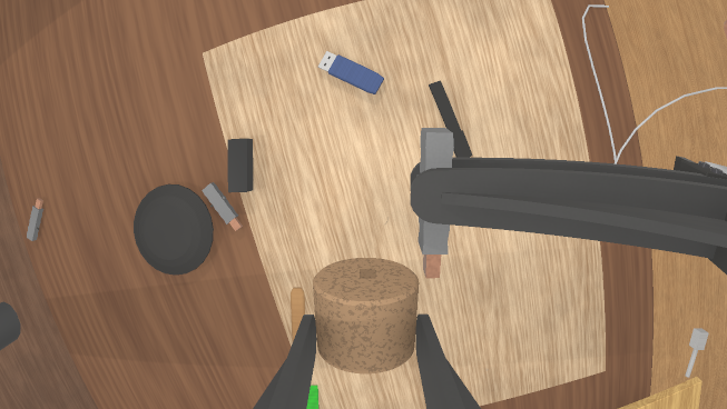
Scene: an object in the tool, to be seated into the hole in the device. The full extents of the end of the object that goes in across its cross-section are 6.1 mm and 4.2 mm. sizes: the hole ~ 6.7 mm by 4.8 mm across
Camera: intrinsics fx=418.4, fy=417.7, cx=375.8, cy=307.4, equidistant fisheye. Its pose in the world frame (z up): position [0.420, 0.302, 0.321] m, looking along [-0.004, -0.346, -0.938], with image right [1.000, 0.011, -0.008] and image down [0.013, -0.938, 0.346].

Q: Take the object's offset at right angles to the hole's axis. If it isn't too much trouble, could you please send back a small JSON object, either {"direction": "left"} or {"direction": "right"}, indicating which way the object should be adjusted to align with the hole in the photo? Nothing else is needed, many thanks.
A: {"direction": "left"}

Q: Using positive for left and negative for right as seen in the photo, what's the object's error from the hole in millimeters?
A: -19.1 mm

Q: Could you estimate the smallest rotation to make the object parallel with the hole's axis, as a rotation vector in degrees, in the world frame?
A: [-2, 0, -1]

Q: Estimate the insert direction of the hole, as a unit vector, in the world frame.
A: [0.00, -0.99, -0.17]

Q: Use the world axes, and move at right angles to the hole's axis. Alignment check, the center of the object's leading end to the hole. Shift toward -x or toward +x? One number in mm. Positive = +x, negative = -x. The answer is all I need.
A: -19.1

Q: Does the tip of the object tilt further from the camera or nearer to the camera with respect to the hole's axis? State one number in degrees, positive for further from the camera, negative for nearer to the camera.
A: 2

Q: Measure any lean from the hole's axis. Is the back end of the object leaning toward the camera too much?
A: Yes

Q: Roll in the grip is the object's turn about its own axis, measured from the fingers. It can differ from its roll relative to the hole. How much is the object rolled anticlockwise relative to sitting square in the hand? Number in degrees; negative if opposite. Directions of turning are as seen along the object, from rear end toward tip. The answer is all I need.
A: 6

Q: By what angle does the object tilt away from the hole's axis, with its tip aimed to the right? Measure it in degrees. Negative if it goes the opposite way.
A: 1

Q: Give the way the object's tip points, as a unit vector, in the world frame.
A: [0.02, -0.98, -0.21]

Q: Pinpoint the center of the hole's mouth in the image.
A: (367,273)

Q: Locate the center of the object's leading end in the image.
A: (431,273)

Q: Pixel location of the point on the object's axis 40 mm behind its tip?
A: (436,140)

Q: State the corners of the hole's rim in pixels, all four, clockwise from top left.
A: (359,269), (375,268), (375,278), (359,278)

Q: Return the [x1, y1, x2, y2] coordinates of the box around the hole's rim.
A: [359, 268, 375, 278]

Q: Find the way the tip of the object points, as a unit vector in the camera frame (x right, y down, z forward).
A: [0.02, 0.85, 0.53]

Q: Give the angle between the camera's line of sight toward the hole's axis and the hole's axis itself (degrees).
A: 65°

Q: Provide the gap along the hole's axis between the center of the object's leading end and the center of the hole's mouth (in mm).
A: 0.3 mm

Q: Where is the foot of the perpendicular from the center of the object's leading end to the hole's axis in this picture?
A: (367,272)

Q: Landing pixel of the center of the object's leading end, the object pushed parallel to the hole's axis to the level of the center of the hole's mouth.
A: (431,274)
